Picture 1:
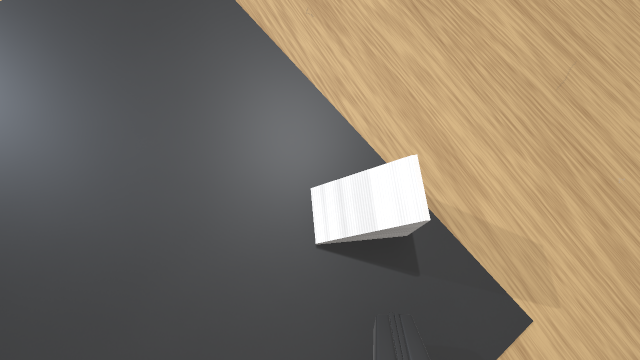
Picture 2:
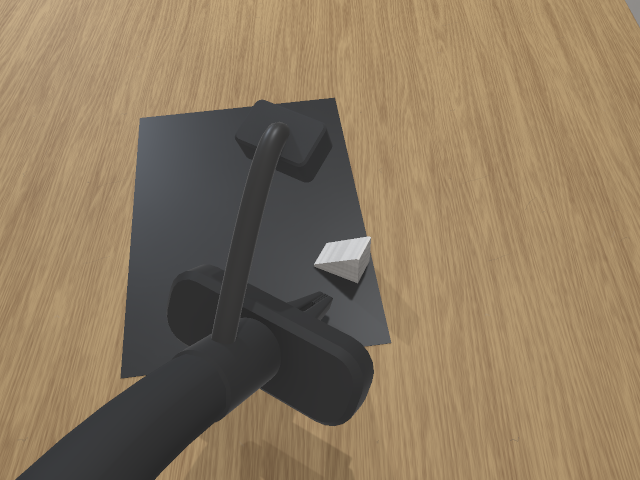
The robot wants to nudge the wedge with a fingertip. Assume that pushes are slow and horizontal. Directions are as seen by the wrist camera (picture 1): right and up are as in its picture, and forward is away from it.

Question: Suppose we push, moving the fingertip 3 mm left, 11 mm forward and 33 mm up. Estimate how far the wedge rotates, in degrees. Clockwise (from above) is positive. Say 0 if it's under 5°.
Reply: 0
